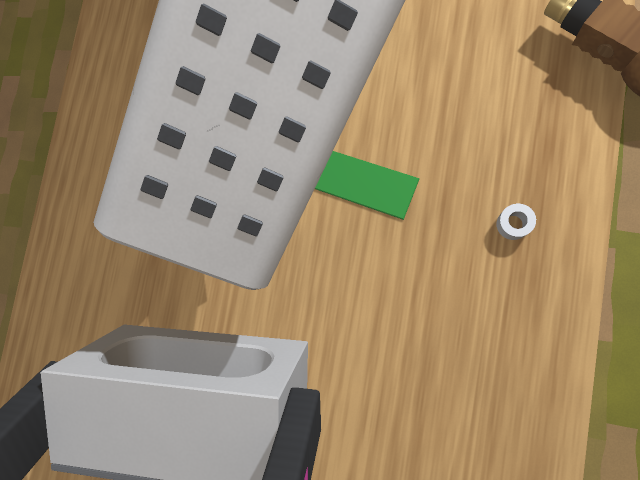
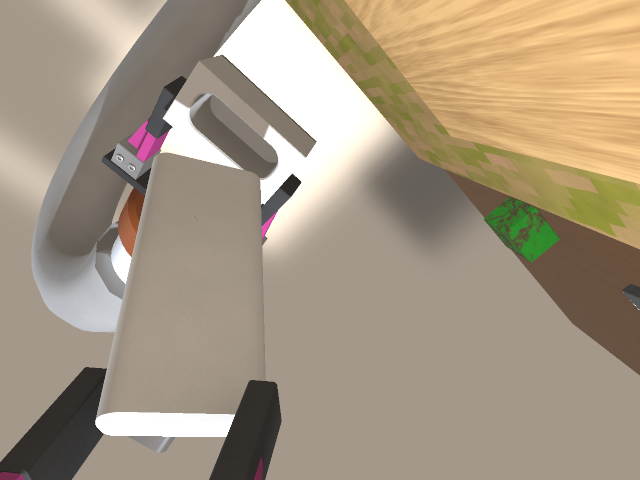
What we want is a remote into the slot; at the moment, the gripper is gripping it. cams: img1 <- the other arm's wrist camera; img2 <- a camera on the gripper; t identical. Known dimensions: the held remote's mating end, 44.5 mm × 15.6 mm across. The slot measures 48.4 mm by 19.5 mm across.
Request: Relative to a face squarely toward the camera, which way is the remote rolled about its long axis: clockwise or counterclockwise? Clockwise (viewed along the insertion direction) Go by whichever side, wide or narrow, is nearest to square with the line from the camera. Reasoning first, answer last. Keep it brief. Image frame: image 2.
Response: Across its tip, its midline runs from (156, 162) to (255, 184)
Square to the camera, that would run from (156, 167) to (256, 180)
So it's rolled about 7° clockwise
Answer: clockwise

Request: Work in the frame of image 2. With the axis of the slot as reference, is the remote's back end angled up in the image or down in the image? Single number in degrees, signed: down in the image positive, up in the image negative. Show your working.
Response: Tip at (208, 174)
50 mm back along its center line: (200, 266)
If it were straight, that would be at (147, 225)
The difference has a component of 46.7 px down in the image
At about 2.61 px/mm, that's 46.7 / 2.61 = 17.9 mm
Its back end leans asin(17.9 / 50) = 21° that way, so its tip points up in the image
Answer: 21

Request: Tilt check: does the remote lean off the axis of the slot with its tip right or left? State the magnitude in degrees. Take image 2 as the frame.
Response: left, 15°

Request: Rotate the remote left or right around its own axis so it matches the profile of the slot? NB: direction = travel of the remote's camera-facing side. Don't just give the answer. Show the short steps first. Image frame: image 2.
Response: Across its tip, its midline runs from (156, 162) to (255, 184)
Matched to the slot, that would run from (161, 150) to (249, 194)
So it's rolled about 18° left
Answer: right

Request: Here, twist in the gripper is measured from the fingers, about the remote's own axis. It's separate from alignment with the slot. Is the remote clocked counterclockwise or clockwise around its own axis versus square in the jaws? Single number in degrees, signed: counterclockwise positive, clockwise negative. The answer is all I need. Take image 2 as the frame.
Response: -28

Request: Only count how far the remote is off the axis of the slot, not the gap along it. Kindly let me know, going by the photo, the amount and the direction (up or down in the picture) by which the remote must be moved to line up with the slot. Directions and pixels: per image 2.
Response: Up, 7.5 mm

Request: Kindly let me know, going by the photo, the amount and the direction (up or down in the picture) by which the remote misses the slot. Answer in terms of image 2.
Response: Down, 7.5 mm
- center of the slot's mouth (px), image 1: (187, 354)
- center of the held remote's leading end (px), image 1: (186, 254)
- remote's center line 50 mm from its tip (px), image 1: (261, 63)
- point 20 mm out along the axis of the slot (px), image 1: (184, 287)
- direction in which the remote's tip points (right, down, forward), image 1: [-0.44, 0.84, 0.33]
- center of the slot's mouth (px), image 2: (233, 138)
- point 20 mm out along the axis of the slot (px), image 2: (218, 149)
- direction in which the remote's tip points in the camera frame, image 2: [-0.11, -0.77, 0.63]
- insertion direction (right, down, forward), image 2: [0.16, -0.49, 0.86]
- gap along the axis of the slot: 30.6 mm
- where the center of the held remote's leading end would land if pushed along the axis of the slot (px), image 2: (233, 153)
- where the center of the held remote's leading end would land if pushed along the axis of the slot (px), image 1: (190, 365)

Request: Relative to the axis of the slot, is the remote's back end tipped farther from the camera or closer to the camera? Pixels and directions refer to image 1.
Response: closer
